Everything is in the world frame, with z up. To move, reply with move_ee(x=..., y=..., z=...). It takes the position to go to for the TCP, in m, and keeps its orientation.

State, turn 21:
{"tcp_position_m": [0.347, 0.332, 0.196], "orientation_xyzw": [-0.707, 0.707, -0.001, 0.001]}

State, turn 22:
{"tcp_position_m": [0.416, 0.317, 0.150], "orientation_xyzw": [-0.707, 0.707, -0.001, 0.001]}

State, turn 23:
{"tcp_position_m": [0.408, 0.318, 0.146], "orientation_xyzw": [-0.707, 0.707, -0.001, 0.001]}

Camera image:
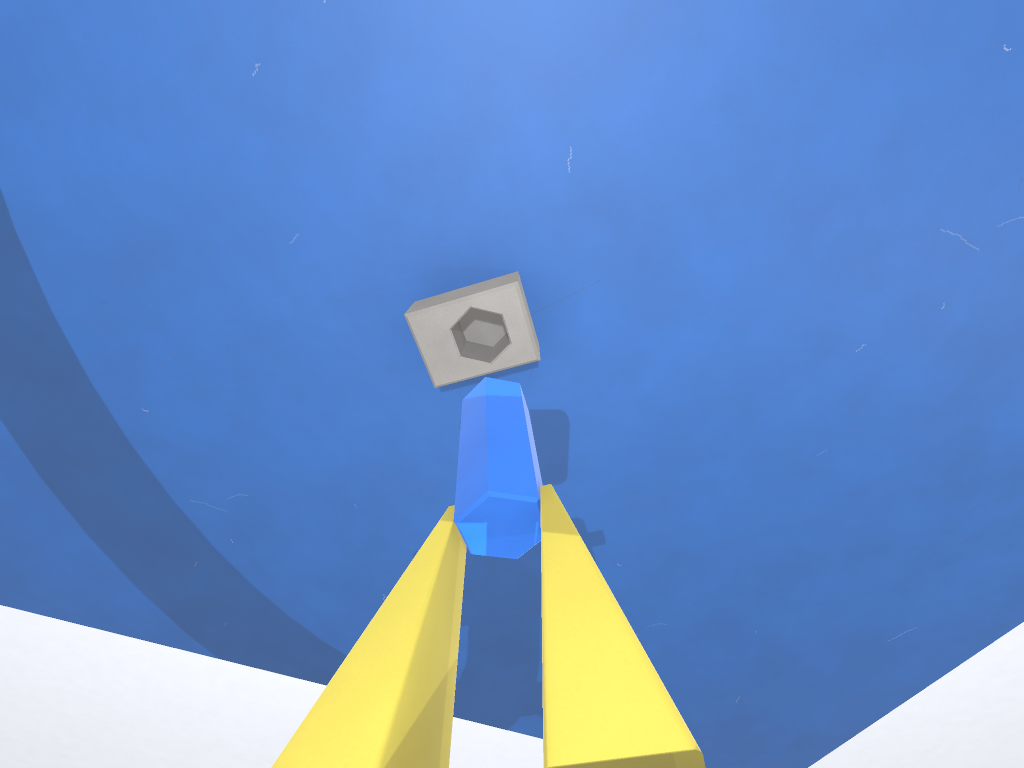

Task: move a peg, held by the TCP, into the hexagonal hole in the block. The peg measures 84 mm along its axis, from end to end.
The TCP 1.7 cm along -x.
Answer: move_ee(x=0.391, y=0.318, z=0.146)
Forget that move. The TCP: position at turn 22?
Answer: [0.416, 0.317, 0.150]
